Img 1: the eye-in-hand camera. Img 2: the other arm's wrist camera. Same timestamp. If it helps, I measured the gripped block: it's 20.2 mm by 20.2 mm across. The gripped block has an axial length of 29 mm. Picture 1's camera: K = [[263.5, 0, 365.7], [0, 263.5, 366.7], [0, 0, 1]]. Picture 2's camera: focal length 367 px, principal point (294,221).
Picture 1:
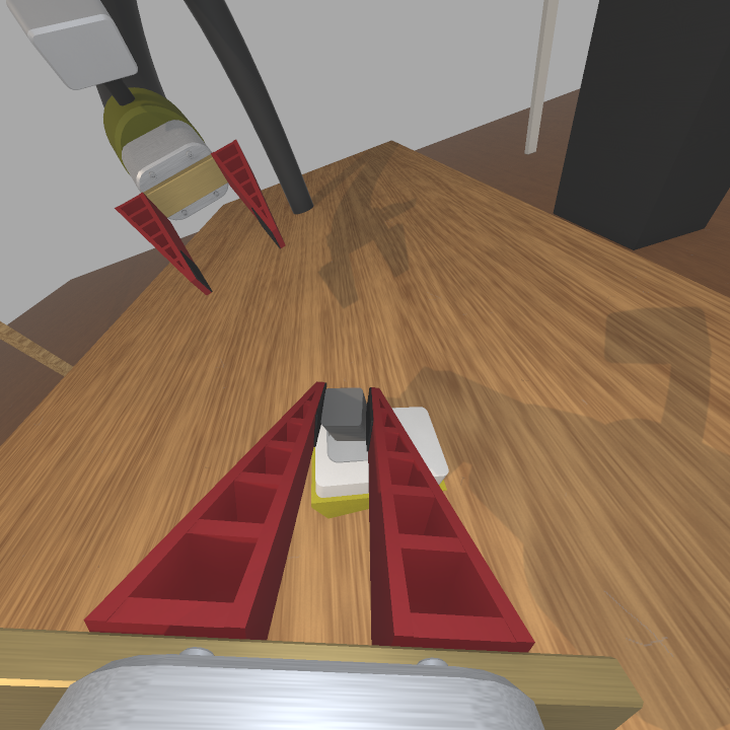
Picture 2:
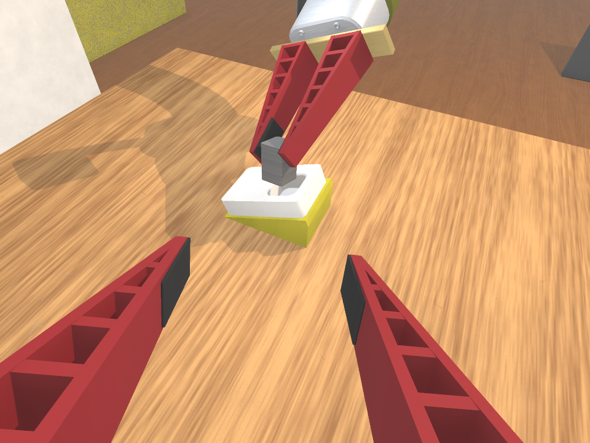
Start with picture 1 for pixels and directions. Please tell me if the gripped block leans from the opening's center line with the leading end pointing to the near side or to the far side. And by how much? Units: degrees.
18° to the far side
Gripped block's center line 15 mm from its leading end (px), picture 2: (279,160)
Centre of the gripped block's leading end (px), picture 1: (351,423)
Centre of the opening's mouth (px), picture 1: (350,439)
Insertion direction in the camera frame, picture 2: [0.32, 0.75, 0.58]

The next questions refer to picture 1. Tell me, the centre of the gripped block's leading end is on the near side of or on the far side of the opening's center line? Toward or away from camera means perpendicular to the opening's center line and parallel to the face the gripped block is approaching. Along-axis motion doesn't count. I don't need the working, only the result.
Far side

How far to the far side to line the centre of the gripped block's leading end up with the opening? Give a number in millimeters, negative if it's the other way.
-4.7
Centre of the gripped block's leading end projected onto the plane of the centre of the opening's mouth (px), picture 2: (283,187)
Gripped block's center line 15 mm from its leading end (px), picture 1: (347,415)

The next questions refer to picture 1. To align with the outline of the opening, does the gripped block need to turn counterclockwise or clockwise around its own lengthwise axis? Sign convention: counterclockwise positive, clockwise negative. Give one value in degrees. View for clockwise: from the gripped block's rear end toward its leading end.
10

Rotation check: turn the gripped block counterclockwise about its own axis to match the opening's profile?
Yes
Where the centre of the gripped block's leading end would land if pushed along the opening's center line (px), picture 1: (350,432)
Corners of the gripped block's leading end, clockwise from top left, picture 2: (260,179), (277,170), (297,177), (281,187)
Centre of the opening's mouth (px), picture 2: (286,184)

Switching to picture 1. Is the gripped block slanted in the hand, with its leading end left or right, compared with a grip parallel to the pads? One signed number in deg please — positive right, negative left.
13
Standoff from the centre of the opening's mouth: 8.9 mm
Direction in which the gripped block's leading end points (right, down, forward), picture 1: [0.12, 0.49, 0.86]
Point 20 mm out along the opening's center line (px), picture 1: (353,419)
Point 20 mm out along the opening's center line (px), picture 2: (277,162)
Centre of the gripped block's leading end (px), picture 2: (279,178)

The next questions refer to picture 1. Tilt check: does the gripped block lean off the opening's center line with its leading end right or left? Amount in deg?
12° right

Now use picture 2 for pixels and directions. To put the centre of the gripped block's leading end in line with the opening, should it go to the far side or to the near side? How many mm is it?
3.6 mm to the far side
